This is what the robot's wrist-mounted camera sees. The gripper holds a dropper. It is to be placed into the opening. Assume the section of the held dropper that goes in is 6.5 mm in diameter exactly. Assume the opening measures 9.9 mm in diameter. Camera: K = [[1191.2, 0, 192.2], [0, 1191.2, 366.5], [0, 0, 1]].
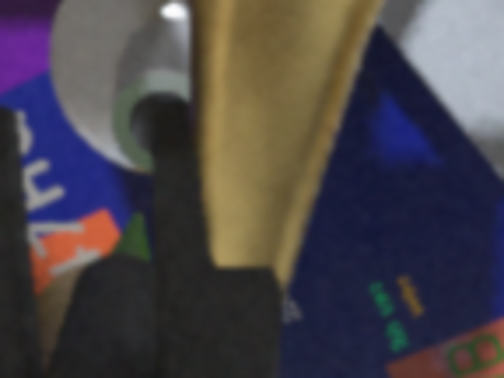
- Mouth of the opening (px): (163, 123)
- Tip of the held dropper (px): (137, 218)
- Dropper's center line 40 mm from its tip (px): (107, 361)
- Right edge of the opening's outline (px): (197, 127)
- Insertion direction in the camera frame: [0.01, -0.52, 0.85]
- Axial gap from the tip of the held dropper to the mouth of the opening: 37.7 mm
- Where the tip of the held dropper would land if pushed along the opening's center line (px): (150, 108)
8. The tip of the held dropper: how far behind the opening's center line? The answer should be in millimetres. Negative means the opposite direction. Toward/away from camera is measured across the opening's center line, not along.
-2.1
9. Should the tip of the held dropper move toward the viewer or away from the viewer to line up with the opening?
Away
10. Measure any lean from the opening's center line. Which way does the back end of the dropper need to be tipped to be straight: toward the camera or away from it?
The back end needs to be tipped away from the camera.
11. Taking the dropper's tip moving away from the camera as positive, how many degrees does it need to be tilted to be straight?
-7°
